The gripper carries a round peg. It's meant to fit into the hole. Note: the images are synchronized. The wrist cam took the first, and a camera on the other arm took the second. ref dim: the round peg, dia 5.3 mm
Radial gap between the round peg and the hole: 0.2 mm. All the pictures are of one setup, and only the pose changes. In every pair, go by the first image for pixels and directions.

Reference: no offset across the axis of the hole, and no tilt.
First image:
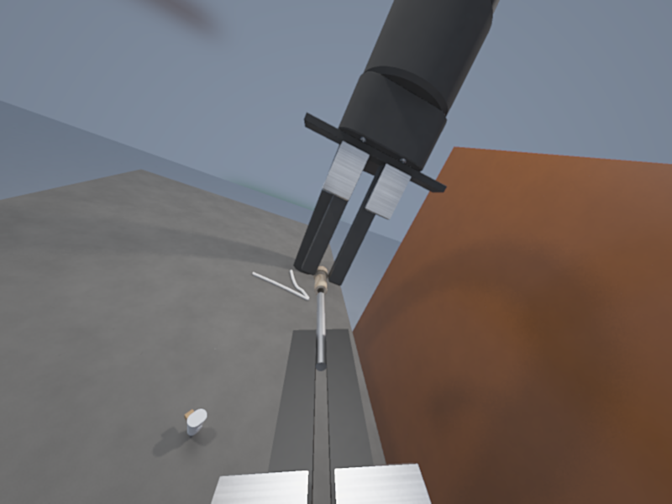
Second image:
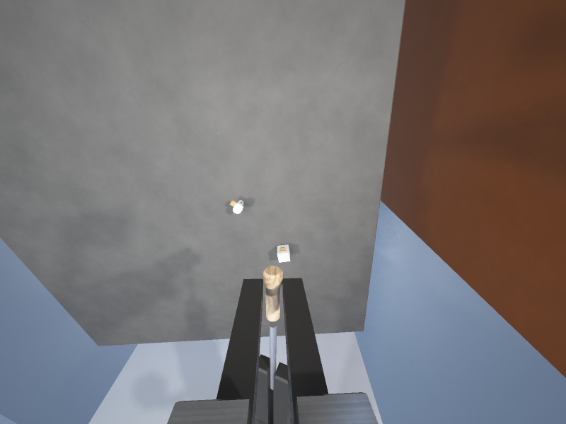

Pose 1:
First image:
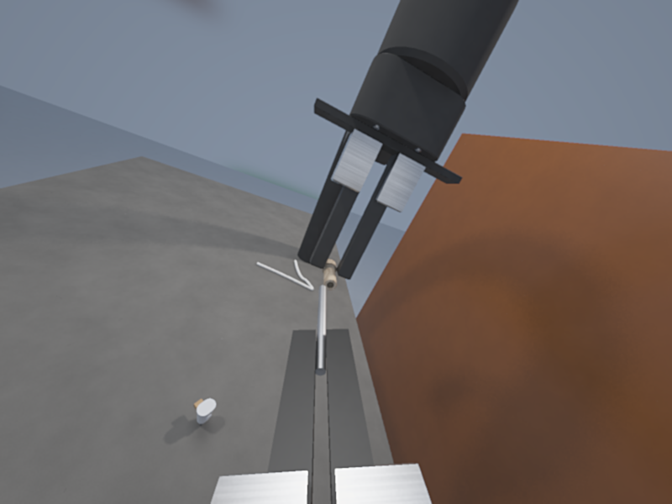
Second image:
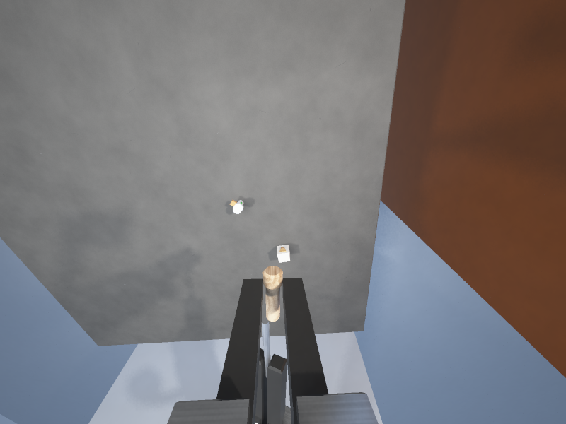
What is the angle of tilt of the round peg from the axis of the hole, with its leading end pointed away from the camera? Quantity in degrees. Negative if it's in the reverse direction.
-5

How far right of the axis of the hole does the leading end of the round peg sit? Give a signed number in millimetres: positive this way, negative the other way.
-5.9
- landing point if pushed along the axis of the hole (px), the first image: [322, 284]

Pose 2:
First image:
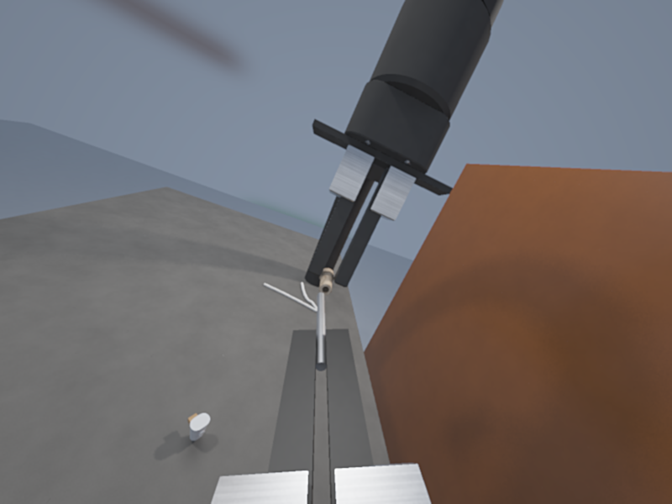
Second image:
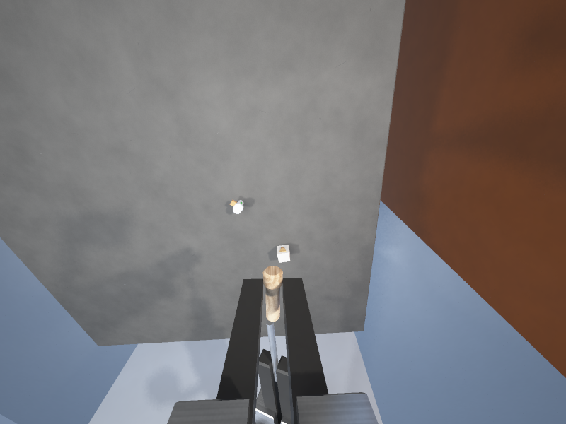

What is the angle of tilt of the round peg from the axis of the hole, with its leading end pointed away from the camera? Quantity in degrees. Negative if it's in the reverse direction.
-4

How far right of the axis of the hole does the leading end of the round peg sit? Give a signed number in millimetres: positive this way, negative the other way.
-3.1
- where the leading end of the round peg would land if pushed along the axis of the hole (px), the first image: [321, 291]

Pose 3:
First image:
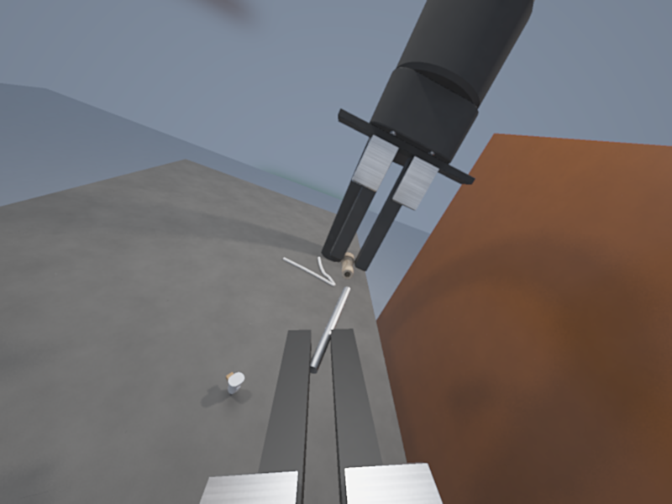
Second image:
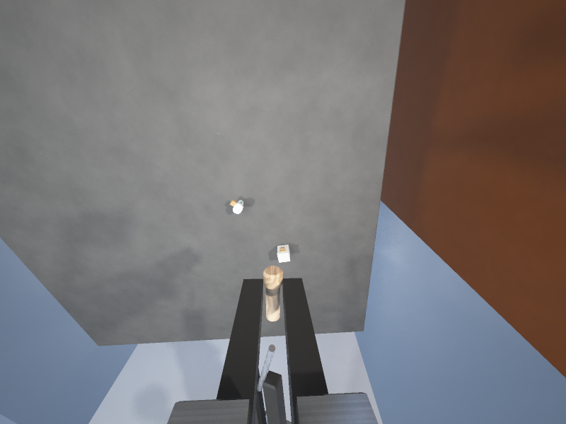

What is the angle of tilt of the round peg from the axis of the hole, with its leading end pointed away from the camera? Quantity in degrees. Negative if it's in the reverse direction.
-5
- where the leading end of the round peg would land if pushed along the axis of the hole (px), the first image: [347, 272]

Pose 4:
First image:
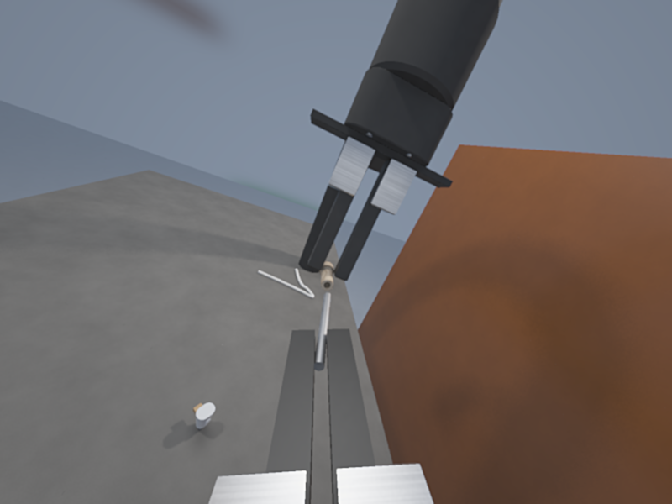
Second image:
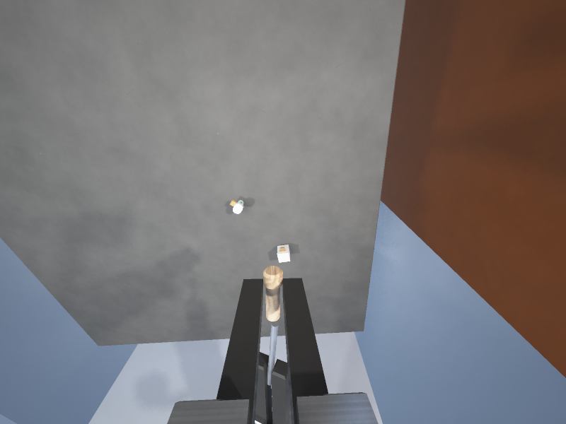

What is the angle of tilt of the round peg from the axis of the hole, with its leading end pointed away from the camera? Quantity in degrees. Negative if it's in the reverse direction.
0
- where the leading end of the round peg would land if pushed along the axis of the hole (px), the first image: [327, 289]
